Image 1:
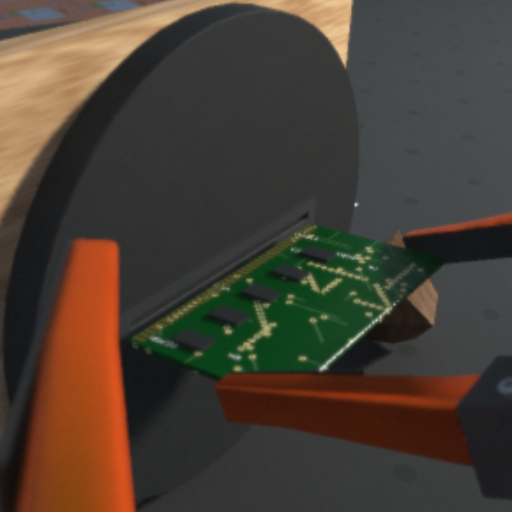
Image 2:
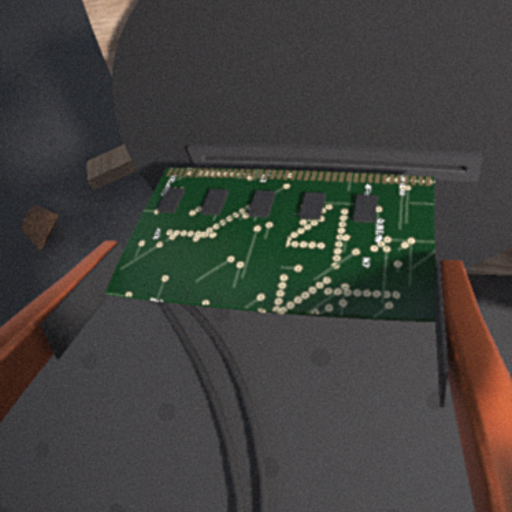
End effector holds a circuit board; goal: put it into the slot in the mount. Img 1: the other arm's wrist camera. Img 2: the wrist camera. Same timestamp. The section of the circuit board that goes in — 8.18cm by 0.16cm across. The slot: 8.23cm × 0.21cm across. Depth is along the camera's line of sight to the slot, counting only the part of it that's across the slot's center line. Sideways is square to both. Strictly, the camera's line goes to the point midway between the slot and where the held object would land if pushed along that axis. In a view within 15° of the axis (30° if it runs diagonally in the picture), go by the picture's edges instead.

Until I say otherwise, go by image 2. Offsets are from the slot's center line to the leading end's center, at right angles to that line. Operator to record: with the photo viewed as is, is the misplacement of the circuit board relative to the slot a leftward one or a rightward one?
Leftward
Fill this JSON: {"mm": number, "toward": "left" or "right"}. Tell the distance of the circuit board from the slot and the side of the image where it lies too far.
{"mm": 9.7, "toward": "left"}
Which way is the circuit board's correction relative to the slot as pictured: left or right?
Right
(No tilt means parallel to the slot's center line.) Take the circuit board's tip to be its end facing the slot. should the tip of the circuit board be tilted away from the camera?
no
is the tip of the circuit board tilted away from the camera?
yes
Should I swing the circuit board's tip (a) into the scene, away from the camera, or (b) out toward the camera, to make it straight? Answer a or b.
b
